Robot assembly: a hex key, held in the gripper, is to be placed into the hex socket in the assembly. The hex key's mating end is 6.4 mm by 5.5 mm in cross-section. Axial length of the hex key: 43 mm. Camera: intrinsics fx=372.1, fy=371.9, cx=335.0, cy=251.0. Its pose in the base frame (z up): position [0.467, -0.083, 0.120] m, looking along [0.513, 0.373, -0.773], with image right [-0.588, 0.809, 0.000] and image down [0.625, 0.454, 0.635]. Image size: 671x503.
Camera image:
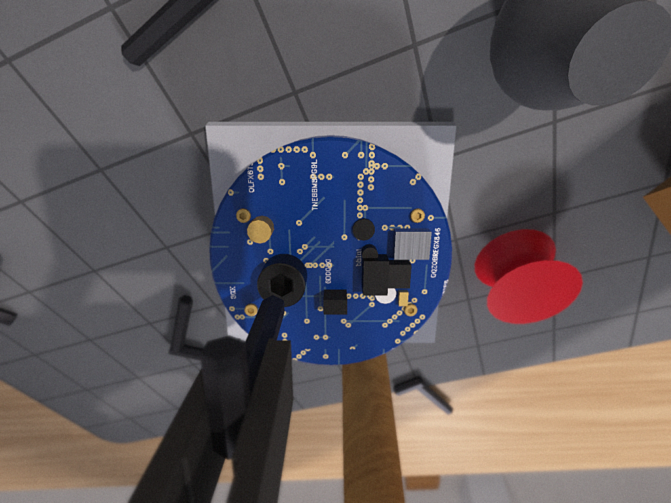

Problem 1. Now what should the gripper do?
It's lined up and straight, so slide it straight in.

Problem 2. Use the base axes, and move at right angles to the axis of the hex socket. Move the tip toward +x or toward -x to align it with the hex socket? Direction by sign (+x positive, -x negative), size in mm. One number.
0

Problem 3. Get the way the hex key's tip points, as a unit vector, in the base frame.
[0.28, 0.21, -0.94]

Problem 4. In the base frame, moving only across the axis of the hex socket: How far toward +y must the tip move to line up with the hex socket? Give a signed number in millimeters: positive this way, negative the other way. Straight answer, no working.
0

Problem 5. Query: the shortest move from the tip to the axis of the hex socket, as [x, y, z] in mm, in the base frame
[-0.1, 0.2, 0.0]

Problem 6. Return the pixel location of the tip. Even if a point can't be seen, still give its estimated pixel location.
[273, 305]

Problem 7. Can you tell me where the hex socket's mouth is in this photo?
[280, 286]

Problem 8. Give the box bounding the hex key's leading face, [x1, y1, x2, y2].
[262, 294, 284, 315]

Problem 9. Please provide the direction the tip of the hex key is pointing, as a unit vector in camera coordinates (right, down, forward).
[0.00, -0.32, 0.95]

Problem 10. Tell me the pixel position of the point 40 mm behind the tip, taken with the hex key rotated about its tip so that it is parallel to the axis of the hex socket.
[233, 425]

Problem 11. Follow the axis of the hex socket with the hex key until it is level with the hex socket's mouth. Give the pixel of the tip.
[280, 286]
